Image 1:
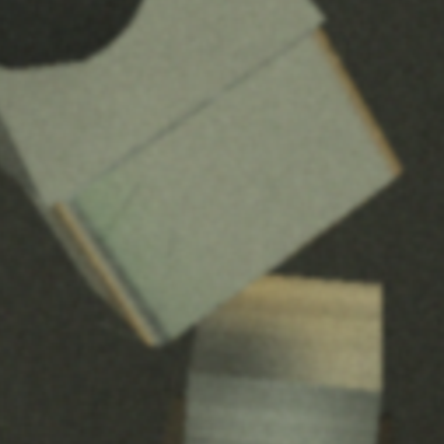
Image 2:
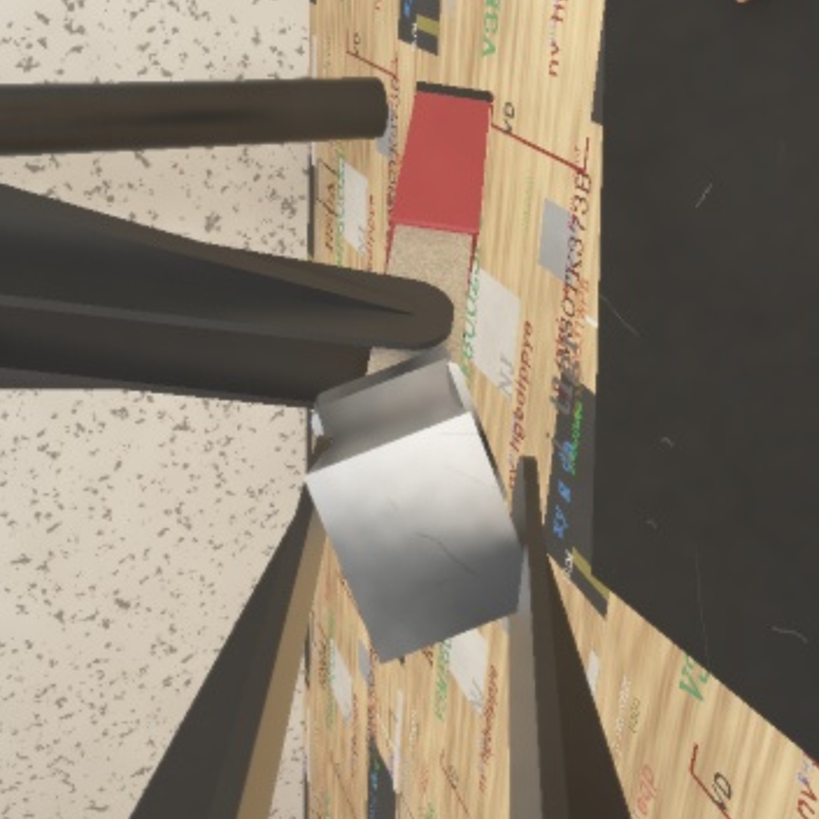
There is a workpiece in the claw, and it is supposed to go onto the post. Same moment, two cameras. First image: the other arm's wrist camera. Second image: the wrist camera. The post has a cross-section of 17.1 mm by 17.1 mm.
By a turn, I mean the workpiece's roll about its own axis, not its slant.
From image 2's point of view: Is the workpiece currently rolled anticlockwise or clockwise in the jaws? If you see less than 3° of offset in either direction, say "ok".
anticlockwise
